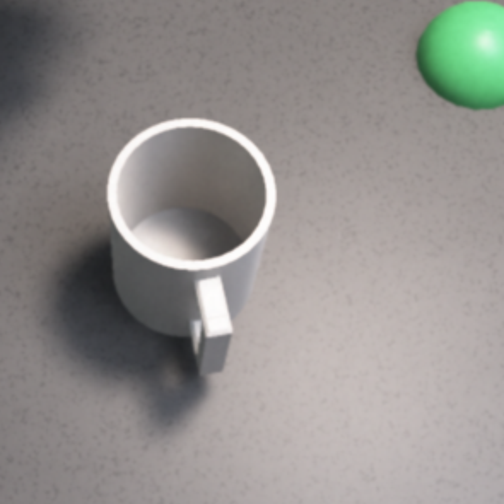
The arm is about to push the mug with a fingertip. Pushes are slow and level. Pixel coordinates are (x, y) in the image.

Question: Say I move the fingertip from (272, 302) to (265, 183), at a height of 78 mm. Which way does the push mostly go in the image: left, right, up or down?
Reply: up

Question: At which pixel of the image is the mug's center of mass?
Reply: (189, 249)

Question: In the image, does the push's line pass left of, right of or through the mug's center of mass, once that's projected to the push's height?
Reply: Right of it

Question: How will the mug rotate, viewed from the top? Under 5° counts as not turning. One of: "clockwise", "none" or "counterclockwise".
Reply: counterclockwise
